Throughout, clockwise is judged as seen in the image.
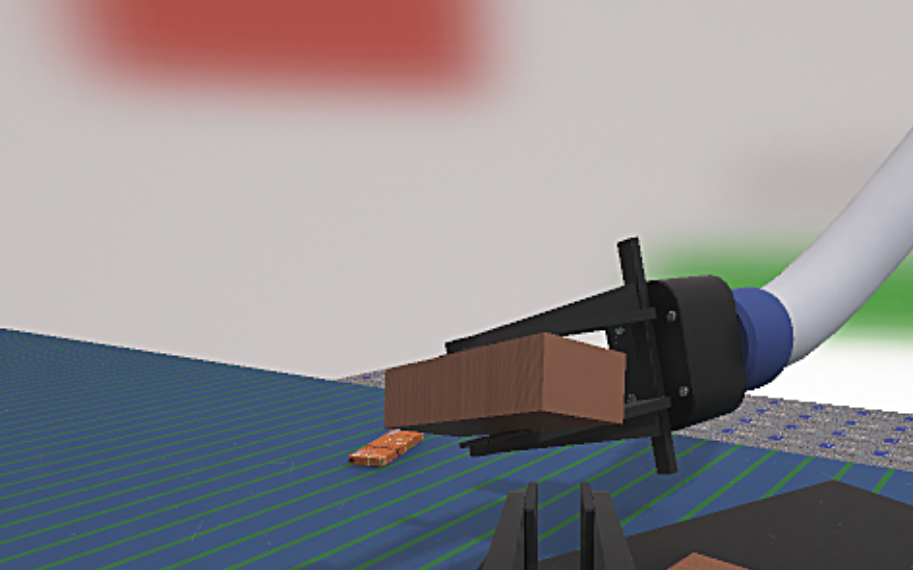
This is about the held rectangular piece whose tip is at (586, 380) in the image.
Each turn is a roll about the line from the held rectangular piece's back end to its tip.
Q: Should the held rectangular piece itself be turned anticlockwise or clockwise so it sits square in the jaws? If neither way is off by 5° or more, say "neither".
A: Anticlockwise
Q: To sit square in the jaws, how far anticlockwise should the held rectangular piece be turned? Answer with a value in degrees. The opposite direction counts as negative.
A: +17
